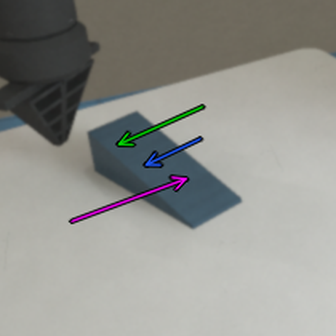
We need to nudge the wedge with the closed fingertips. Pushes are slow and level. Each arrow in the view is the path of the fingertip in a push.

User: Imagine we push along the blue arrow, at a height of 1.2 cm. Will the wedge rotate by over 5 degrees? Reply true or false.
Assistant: false
